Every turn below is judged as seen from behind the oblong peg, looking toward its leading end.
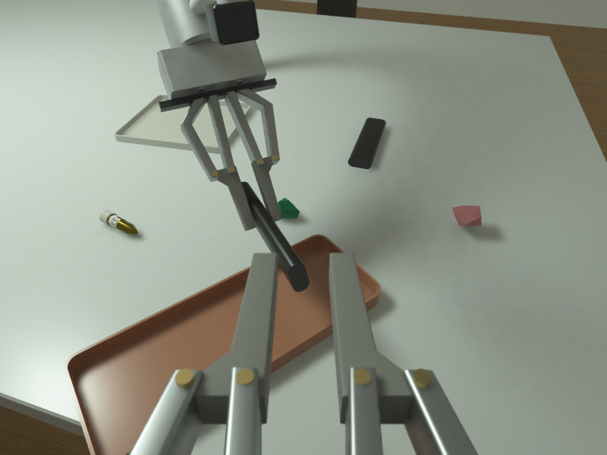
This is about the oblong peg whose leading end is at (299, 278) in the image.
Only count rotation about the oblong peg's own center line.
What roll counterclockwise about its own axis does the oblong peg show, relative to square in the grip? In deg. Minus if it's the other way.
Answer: -10
